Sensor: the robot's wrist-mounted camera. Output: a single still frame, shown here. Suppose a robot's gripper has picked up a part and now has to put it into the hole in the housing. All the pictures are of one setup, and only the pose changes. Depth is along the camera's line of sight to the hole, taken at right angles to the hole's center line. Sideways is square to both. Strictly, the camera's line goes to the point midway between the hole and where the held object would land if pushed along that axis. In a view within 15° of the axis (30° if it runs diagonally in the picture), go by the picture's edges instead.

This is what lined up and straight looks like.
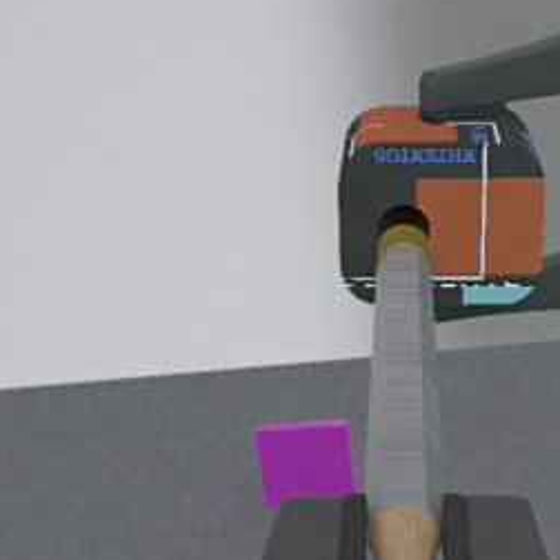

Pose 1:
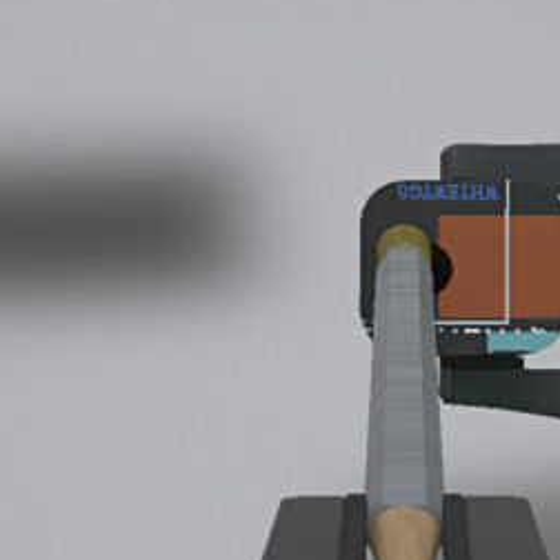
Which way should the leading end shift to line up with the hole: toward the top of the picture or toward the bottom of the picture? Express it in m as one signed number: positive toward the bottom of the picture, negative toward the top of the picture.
0.0033
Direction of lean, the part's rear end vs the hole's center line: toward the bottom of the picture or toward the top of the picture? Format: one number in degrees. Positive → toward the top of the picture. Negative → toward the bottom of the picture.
-25
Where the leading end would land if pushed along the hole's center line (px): (403, 250)
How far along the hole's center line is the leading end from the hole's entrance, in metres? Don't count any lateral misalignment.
Unclear from nearly end-on: probably 0.0000 to 0.0190 m. A look from the side would settle it.

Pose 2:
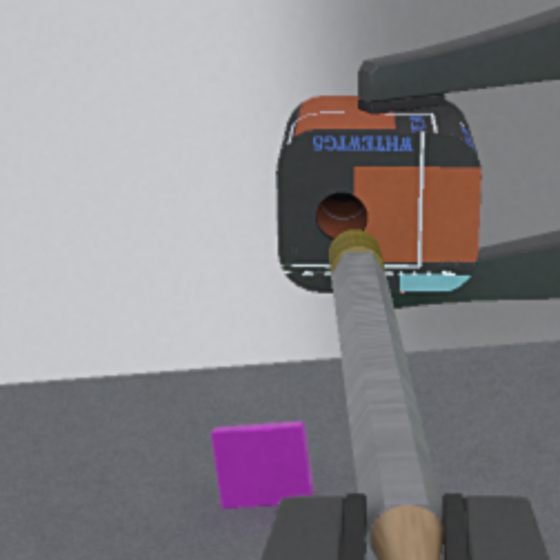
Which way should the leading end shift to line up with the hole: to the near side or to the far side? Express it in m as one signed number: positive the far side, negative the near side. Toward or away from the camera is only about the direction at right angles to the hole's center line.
-0.0021
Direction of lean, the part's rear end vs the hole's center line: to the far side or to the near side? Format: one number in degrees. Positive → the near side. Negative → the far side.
1
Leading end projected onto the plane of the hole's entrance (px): (354, 229)
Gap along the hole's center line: 0.0125 m

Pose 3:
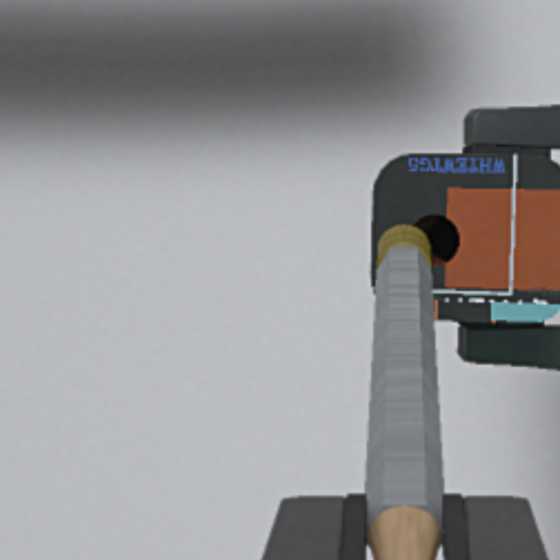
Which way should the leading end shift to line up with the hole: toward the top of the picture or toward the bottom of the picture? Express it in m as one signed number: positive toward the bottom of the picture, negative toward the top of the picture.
-0.0011
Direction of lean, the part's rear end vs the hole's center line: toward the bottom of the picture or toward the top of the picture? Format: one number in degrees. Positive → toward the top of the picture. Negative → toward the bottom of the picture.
-18
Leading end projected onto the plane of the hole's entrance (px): (415, 246)
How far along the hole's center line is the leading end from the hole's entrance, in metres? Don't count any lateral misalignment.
Unclear from nearly end-on: probably 0.0050 to 0.0280 m. A look from the side would settle it.

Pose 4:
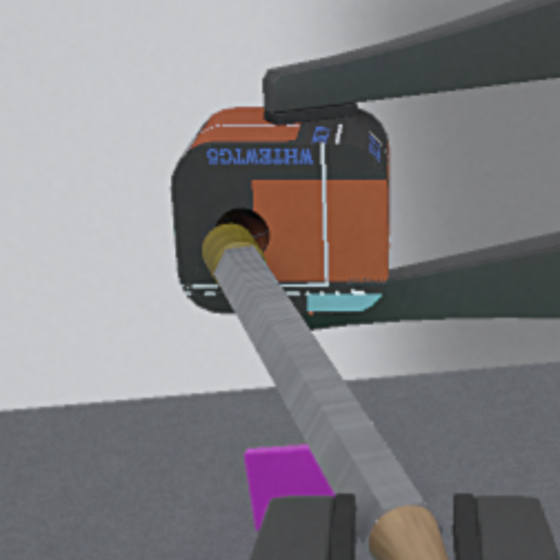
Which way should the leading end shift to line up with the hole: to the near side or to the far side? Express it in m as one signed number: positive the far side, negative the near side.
-0.0017
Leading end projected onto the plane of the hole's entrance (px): (230, 240)
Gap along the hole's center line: 0.0040 m
